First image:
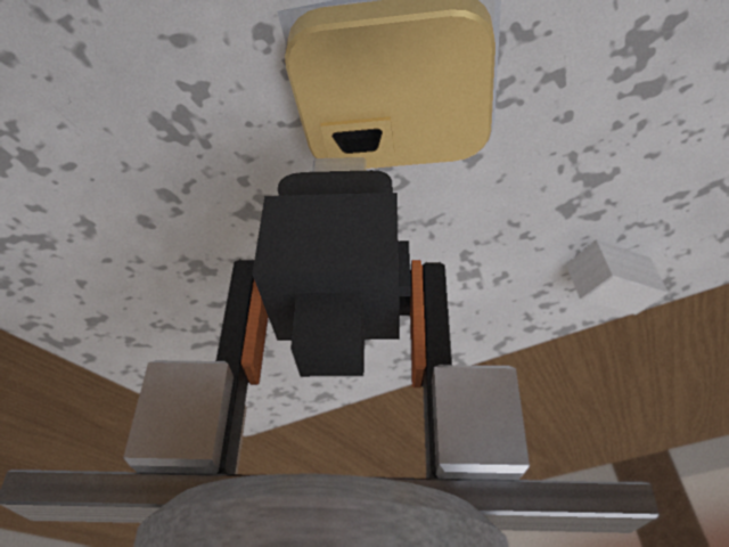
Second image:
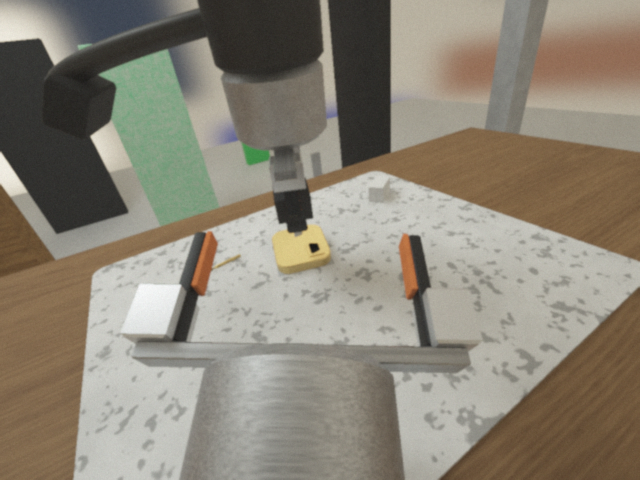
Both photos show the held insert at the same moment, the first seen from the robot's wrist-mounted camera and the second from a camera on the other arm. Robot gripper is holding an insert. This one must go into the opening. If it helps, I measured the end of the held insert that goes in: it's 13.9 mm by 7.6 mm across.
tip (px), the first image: (340, 167)
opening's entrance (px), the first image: (358, 141)
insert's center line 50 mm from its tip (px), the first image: (330, 332)
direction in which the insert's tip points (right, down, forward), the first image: [0.02, -0.82, 0.58]
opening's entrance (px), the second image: (314, 247)
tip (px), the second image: (298, 232)
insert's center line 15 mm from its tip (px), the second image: (295, 218)
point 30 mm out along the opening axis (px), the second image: (310, 222)
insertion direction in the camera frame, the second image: [0.09, 0.76, 0.64]
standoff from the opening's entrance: 2.40 cm
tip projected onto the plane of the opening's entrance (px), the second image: (301, 252)
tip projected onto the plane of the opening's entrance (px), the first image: (344, 108)
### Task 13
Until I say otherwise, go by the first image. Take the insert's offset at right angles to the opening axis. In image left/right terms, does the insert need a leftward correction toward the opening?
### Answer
No
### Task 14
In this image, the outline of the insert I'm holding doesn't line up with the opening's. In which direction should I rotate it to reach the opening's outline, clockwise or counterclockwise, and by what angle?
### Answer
Counterclockwise, 4°.
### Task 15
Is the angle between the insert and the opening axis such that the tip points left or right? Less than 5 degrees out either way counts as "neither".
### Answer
neither
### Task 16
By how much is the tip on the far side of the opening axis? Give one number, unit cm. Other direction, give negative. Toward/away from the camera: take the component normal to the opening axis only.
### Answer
-1.23
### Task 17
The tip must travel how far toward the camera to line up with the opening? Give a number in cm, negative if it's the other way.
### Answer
-1.23
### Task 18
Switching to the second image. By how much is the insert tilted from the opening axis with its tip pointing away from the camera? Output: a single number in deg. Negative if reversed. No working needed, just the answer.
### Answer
0
